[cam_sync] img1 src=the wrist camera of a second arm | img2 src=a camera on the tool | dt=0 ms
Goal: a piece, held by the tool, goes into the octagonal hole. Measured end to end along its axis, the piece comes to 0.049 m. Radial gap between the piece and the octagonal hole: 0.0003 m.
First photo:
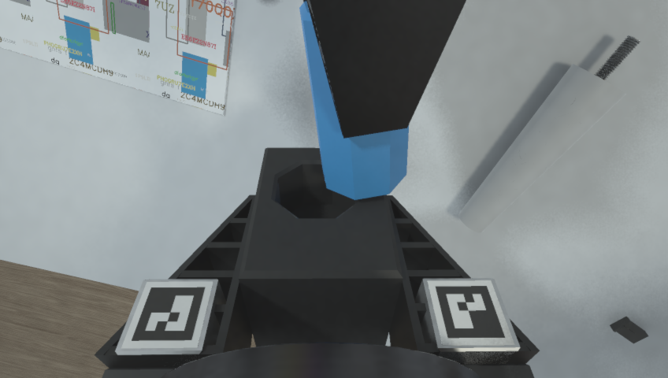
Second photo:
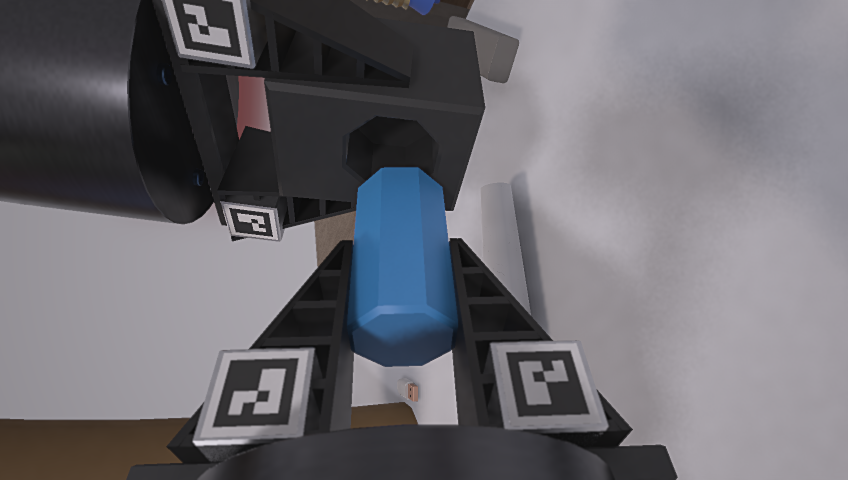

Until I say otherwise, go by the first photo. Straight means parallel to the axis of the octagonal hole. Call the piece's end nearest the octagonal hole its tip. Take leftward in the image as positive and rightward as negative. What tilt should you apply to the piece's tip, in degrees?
6.8°
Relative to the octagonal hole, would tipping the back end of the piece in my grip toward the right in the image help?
Yes
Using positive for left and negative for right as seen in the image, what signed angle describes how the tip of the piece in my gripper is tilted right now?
-6.8°
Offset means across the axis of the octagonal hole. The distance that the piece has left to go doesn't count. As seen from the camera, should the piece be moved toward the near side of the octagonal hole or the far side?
near
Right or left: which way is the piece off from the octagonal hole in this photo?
It's off to the right.
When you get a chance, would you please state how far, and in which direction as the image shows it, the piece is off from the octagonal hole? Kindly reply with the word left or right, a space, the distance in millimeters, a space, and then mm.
right 13.8 mm
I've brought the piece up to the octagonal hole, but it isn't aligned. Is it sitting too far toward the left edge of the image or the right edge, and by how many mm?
The right edge, 13.8 mm
